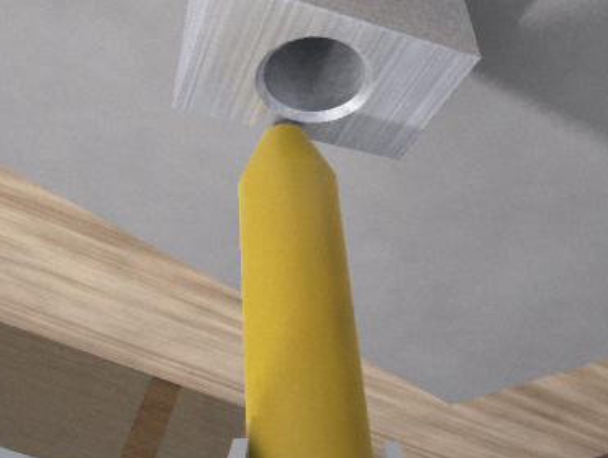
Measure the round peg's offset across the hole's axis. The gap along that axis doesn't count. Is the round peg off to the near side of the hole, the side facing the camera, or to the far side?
far
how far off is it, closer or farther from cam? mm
farther, 17 mm
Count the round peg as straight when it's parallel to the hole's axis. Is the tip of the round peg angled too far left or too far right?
Too far left
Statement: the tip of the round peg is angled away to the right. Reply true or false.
false
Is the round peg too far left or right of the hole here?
left
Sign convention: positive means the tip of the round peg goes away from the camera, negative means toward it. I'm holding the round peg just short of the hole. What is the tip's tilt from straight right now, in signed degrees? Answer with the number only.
-6
